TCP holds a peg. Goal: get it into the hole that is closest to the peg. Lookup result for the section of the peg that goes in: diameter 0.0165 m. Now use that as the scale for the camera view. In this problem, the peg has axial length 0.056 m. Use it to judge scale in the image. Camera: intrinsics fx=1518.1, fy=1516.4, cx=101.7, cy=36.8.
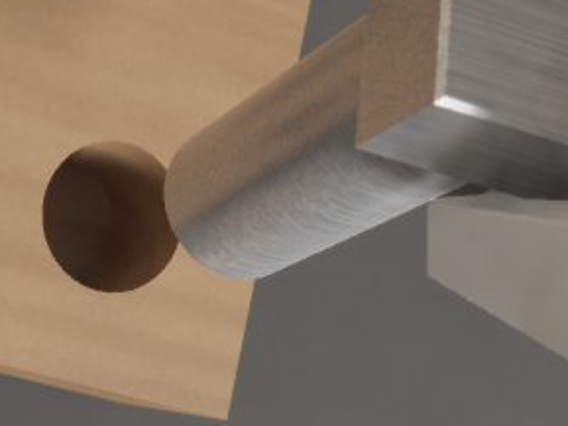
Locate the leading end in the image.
[236, 201]

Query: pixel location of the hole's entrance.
[113, 216]

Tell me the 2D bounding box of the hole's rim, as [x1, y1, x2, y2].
[42, 140, 182, 292]

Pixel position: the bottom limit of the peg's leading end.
[254, 278]

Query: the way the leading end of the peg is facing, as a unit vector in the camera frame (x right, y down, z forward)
[-0.36, 0.35, 0.87]

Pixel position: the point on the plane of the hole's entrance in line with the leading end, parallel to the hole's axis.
[128, 215]

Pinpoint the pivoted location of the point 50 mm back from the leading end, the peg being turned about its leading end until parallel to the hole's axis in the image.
[541, 161]

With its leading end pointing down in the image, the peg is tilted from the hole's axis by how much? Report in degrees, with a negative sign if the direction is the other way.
+11

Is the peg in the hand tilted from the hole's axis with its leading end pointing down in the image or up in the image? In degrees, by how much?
Down, 11°

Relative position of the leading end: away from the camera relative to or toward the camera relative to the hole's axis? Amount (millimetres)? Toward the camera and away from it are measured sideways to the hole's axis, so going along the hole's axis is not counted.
Away, 1.9 mm

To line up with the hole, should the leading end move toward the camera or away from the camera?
Toward

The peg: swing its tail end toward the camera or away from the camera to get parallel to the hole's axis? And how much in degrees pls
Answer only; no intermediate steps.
Toward, 1°
